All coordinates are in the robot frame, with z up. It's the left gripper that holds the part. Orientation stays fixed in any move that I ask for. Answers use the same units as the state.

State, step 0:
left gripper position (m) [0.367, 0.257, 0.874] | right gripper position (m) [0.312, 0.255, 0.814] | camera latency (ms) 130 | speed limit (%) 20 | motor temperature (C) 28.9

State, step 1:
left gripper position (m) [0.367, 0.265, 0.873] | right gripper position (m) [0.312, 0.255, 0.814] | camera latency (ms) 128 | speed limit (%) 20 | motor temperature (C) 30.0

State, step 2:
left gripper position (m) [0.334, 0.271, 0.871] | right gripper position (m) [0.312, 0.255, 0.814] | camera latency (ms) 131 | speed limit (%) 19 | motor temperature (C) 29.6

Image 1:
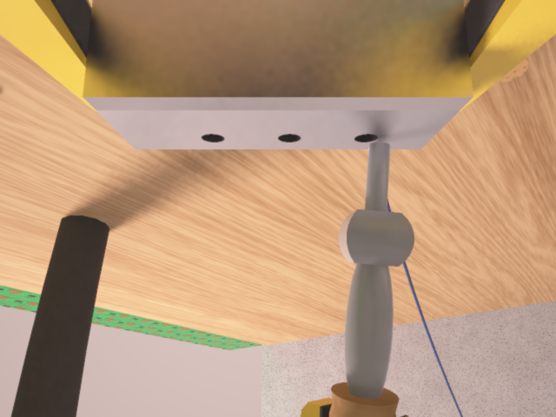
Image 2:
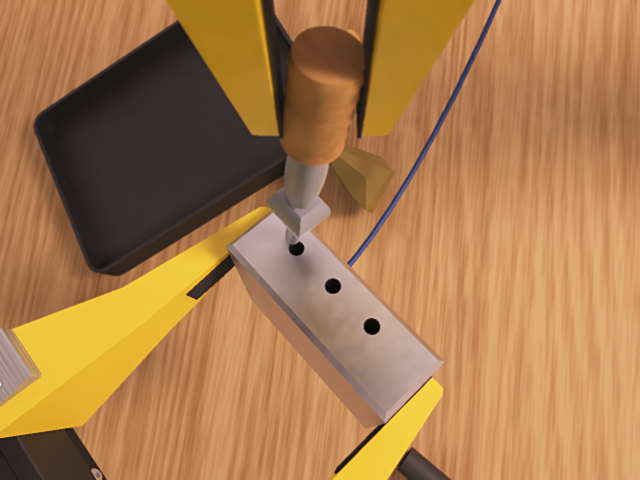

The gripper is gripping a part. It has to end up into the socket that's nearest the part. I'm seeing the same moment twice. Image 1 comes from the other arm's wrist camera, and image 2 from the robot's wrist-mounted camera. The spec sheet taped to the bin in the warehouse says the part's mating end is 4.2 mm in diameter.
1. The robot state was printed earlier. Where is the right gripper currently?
[0.312, 0.255, 0.814]
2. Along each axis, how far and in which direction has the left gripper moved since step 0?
[-0.033, 0.014, -0.003]
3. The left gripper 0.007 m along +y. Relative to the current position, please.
[0.000, 0.007, 0.000]
